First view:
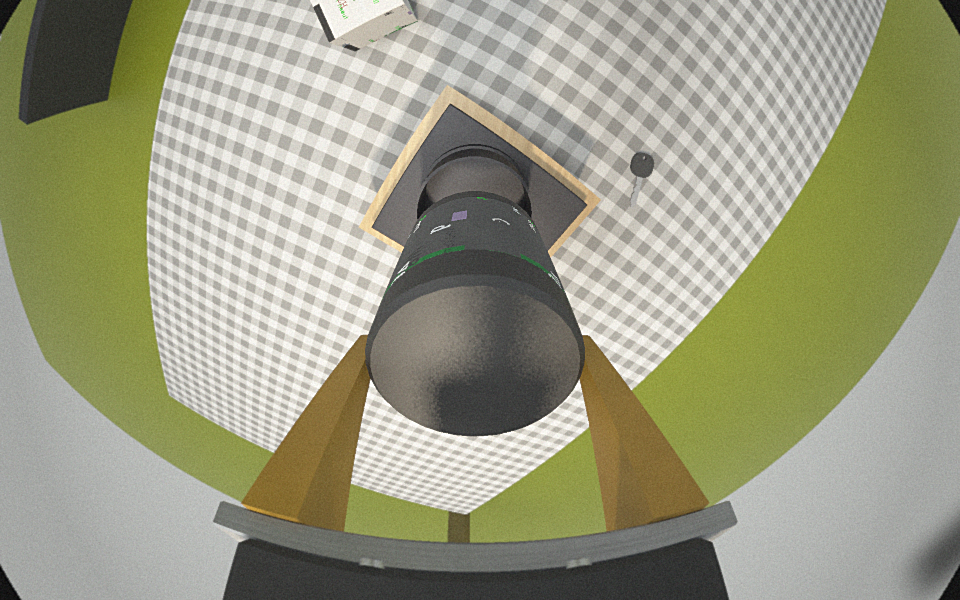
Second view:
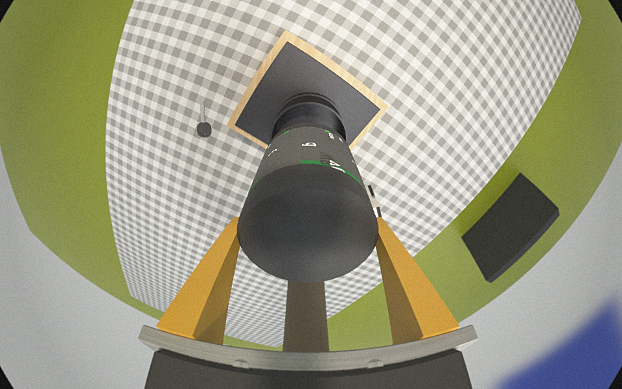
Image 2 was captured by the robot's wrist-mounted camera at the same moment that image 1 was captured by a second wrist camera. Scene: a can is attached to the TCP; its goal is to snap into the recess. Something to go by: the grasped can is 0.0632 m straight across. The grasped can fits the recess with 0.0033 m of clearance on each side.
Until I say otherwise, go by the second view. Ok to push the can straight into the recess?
Yes. It's lined up and straight, so guide it straight in.
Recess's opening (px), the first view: [474, 216]
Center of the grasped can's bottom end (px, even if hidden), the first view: [475, 255]
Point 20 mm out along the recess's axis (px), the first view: [474, 228]
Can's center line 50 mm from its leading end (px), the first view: [475, 318]
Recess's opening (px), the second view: [308, 140]
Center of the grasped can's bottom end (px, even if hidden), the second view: [308, 164]
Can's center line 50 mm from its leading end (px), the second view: [307, 206]
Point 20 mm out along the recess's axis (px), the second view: [308, 148]
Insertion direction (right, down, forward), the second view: [-0.01, -0.57, 0.82]
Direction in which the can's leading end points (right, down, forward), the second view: [-0.01, -0.57, 0.82]
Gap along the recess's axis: 51.6 mm
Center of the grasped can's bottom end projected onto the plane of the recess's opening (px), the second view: [308, 138]
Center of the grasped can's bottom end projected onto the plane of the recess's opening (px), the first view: [475, 218]
